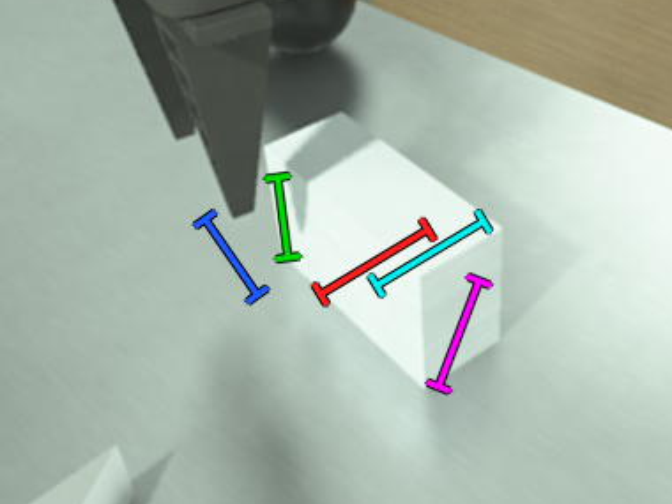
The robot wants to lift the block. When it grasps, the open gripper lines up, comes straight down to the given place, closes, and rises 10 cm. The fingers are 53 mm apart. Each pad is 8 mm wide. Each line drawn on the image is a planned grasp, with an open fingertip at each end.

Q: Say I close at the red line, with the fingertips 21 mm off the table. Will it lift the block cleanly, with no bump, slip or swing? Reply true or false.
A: true
